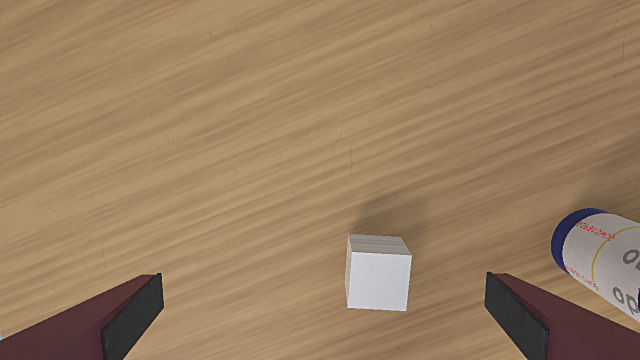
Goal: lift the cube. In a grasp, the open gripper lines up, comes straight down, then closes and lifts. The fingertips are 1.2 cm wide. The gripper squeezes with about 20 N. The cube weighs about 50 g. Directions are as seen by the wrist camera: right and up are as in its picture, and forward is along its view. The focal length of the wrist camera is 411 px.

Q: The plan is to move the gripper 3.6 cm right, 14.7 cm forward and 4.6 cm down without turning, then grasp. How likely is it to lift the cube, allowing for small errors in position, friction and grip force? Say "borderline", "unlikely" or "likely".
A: likely

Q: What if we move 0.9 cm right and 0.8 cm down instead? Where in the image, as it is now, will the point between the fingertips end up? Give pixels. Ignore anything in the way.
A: [351, 312]

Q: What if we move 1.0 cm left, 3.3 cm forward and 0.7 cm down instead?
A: [297, 285]

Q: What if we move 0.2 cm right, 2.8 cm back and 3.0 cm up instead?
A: [334, 202]

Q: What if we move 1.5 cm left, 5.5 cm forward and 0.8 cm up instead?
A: [289, 240]

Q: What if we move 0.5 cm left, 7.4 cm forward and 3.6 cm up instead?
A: [312, 179]

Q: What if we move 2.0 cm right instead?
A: [386, 289]
